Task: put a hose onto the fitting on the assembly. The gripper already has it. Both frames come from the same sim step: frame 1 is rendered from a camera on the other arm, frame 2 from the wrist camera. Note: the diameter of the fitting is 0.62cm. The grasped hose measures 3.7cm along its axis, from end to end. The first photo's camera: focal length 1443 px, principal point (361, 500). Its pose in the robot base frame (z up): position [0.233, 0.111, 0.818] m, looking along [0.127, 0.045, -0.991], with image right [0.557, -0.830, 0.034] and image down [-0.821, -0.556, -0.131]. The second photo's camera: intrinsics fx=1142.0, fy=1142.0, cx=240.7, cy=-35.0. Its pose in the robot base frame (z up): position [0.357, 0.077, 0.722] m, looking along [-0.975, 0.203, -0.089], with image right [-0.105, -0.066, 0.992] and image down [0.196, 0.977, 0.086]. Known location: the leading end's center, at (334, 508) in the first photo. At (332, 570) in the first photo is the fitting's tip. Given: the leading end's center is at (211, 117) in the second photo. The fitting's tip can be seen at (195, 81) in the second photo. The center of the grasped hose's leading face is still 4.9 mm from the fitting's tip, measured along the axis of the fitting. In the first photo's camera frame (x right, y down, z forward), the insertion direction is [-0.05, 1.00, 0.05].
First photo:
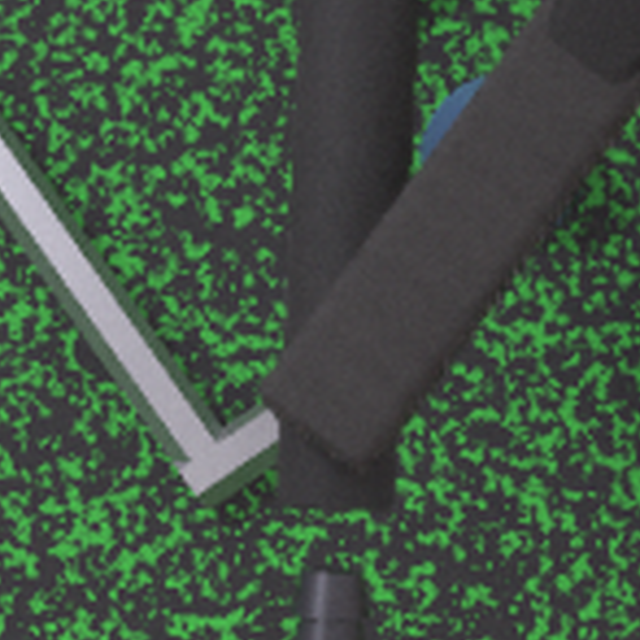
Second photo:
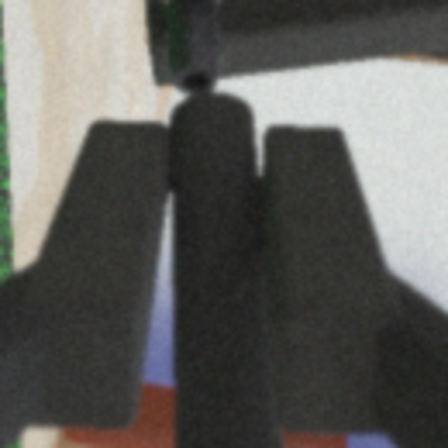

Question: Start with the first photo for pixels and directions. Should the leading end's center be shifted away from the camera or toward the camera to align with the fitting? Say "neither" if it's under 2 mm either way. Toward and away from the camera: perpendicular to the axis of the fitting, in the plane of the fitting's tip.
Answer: neither
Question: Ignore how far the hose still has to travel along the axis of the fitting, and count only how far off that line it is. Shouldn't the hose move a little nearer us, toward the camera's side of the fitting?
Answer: No
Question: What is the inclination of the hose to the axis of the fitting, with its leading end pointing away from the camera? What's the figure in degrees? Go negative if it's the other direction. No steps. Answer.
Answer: 0.0
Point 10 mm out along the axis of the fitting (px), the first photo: (339, 440)
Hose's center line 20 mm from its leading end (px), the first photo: (348, 241)
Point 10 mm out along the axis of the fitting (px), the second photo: (199, 156)
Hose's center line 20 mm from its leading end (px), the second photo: (220, 287)
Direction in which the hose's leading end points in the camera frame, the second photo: [-0.06, -0.68, 0.73]
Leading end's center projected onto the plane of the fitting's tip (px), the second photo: (209, 81)
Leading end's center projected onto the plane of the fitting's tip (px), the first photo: (331, 572)
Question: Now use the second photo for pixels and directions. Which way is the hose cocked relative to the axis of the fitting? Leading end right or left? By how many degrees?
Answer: 0.0°
